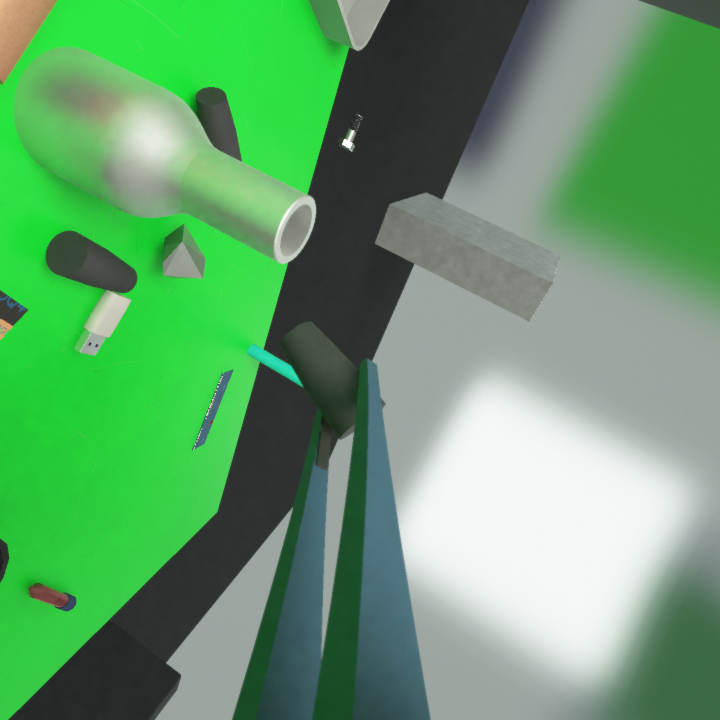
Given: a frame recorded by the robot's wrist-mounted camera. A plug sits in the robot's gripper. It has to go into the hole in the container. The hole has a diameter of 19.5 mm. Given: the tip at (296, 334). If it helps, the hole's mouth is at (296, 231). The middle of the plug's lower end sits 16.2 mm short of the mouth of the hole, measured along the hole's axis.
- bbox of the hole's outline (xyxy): [280, 204, 311, 256]
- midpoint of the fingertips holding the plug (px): (346, 384)
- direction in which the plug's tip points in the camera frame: [-0.61, -0.77, 0.21]
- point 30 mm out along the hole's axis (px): (370, 269)
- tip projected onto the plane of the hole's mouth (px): (259, 314)
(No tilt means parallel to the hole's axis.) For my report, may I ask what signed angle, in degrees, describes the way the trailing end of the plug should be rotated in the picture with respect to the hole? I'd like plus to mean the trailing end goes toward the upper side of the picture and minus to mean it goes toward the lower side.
+21°
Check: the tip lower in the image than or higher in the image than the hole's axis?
lower
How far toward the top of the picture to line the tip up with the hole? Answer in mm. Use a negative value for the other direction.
+32.3
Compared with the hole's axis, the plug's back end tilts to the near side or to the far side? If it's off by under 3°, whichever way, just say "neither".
near side
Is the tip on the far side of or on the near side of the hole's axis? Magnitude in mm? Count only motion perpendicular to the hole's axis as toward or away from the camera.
far side, 4.8 mm
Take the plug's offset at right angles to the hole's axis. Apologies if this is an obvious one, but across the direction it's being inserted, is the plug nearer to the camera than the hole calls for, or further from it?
further
